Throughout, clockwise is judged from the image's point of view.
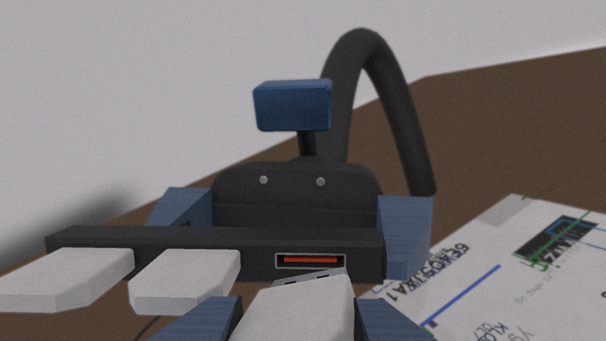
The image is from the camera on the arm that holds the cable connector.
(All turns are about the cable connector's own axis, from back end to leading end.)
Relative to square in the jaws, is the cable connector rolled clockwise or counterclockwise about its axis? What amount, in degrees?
Counterclockwise, 18°

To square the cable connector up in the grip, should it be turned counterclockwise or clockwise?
Clockwise
